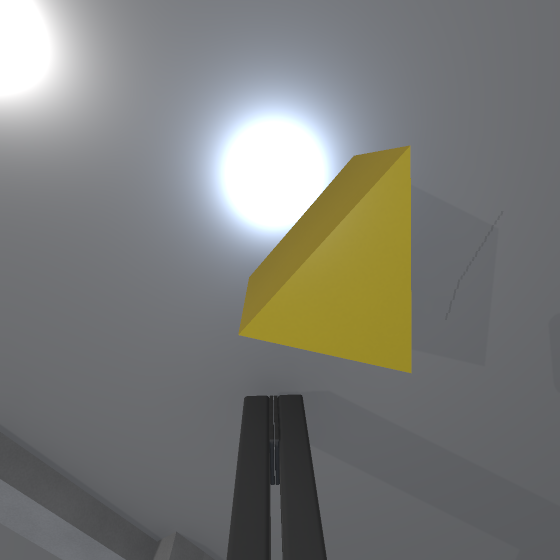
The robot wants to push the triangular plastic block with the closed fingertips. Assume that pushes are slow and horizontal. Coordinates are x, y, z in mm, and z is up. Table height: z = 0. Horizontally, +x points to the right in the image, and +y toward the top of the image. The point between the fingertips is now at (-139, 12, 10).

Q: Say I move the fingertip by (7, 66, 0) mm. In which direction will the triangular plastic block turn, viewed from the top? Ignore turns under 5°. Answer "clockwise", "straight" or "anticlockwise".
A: clockwise

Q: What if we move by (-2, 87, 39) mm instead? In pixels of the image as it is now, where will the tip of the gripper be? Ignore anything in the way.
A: (255, 147)

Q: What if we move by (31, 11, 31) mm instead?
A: (394, 475)
